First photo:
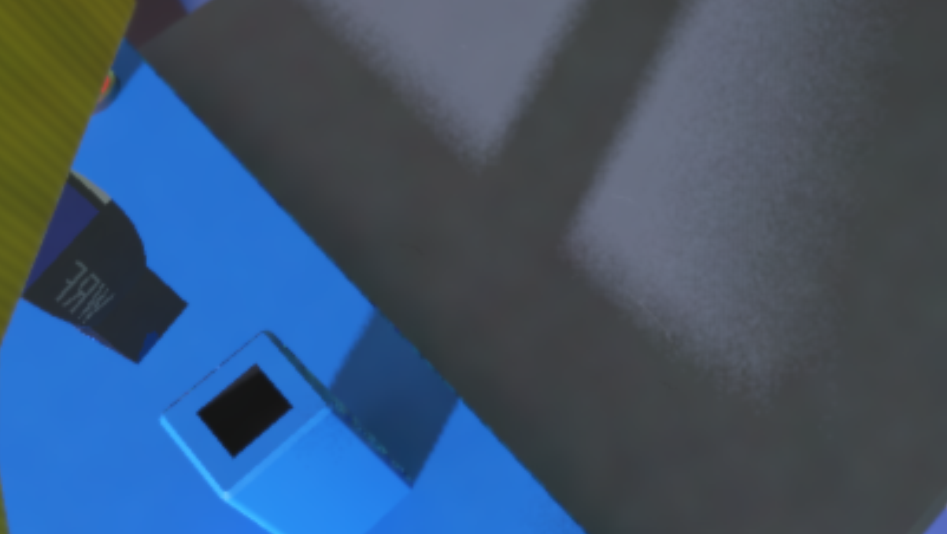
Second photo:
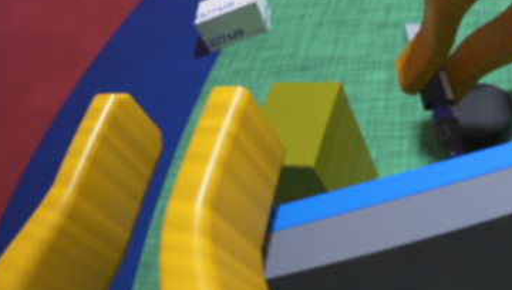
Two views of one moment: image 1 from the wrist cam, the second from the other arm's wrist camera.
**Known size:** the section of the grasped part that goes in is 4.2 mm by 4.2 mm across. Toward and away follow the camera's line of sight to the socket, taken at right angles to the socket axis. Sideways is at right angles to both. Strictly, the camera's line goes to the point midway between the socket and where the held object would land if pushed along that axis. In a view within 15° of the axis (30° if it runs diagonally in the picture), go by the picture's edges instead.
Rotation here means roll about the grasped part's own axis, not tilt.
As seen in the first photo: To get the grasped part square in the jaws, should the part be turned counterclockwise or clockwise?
Counterclockwise
